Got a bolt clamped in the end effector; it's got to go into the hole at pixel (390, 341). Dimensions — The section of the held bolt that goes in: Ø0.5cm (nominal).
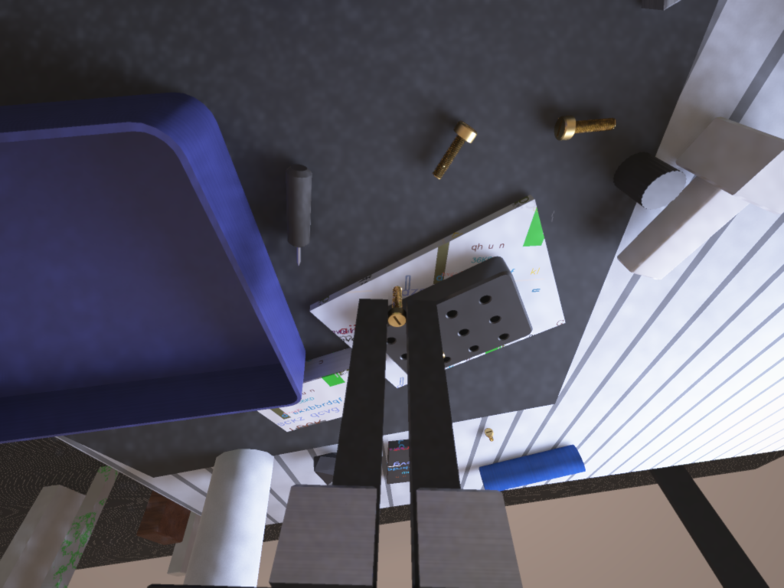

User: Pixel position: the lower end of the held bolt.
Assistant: (397, 289)

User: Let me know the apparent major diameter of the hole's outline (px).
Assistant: 10

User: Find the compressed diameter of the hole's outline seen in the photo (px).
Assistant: 6

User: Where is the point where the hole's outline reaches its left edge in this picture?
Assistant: (385, 341)

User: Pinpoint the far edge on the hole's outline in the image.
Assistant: (391, 344)

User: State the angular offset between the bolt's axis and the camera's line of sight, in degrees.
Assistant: 39

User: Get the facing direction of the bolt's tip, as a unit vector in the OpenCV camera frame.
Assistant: [0.02, -0.64, 0.77]

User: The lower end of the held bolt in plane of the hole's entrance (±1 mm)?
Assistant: yes

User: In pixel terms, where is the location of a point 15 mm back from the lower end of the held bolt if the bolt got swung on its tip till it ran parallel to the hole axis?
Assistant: (401, 309)

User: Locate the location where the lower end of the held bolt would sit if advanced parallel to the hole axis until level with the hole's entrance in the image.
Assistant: (397, 288)

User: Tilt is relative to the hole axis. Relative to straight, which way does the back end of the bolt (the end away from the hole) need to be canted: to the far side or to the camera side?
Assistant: Far side

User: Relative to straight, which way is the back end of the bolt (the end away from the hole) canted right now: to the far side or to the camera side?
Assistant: Camera side

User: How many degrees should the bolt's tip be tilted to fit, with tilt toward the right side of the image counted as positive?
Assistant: -7°

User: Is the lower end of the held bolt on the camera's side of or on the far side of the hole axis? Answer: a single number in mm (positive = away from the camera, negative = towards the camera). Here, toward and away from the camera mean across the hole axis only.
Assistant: -43.9

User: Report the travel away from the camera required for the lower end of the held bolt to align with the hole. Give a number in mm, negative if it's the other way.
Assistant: 43.9

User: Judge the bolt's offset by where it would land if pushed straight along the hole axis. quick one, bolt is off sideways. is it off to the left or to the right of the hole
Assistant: to the right
